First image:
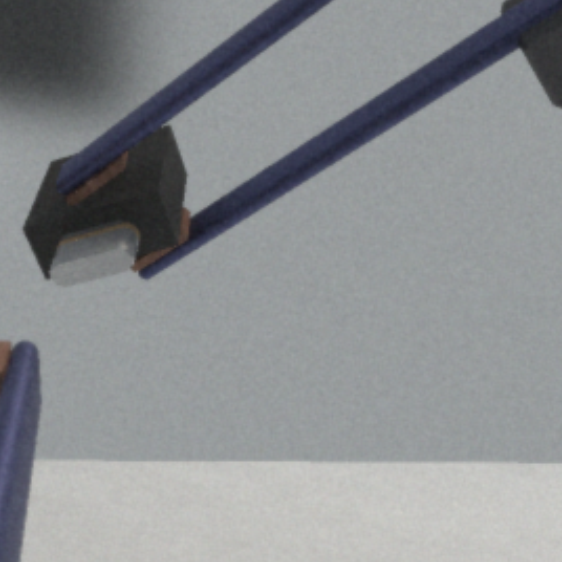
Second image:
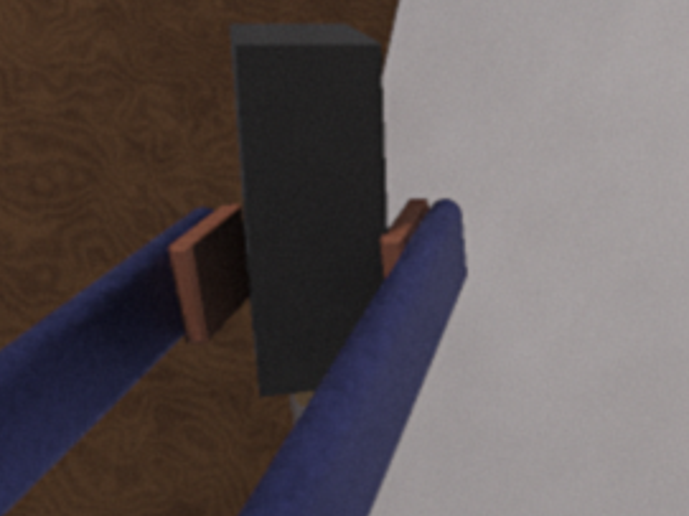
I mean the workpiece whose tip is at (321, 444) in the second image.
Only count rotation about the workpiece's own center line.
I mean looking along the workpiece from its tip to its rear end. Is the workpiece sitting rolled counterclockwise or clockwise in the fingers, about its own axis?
clockwise

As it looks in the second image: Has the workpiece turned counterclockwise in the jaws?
yes

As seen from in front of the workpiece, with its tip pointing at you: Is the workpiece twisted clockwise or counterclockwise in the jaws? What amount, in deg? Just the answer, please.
20.2° clockwise
